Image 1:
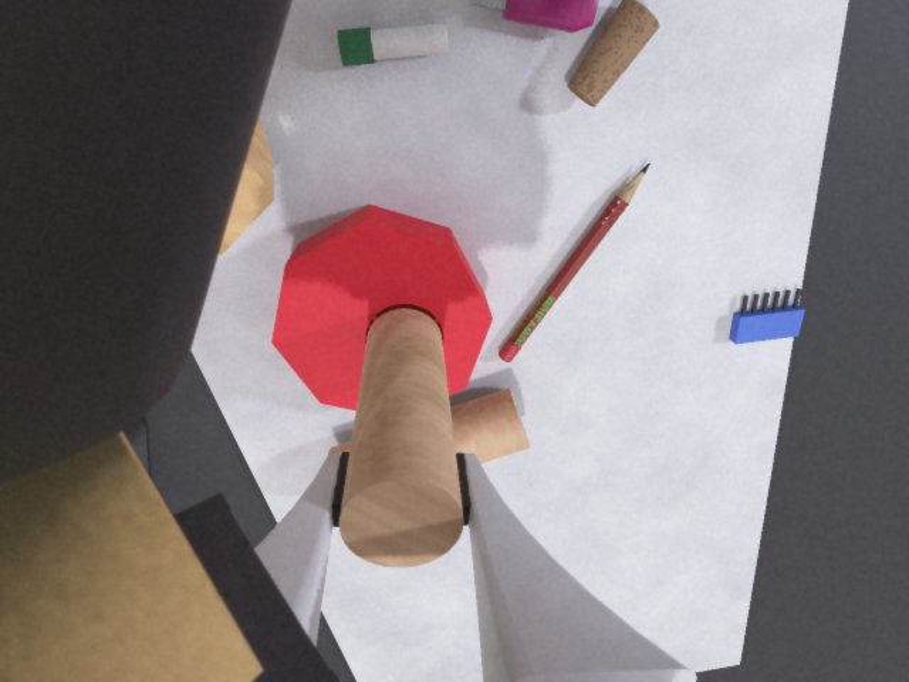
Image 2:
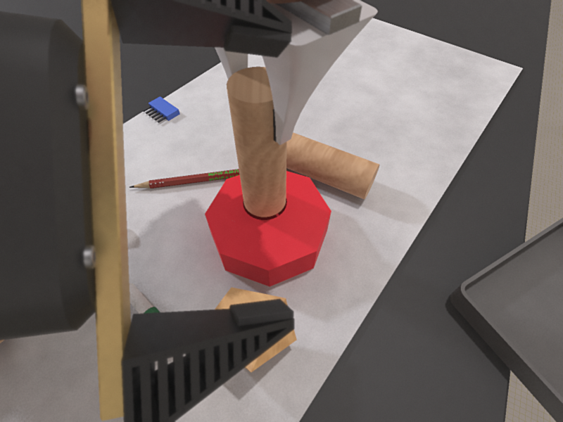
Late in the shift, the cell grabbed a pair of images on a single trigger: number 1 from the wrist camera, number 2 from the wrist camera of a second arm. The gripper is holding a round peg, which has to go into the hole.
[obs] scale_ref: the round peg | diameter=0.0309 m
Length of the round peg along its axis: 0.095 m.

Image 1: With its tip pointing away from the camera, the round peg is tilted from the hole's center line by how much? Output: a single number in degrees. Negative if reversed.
0
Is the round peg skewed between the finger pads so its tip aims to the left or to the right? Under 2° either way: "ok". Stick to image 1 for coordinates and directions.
ok
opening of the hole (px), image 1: (404,339)
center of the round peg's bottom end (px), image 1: (404,342)
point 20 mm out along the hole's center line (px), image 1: (404,364)
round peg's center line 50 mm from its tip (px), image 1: (403,415)
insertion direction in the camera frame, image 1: [-0.07, -0.47, 0.88]
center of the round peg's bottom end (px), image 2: (264,199)
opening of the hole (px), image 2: (264,201)
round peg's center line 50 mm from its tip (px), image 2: (261,149)
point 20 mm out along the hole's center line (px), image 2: (263,184)
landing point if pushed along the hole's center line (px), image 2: (264,201)
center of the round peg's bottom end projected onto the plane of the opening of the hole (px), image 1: (404,339)
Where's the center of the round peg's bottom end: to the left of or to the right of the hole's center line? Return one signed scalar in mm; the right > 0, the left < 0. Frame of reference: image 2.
0
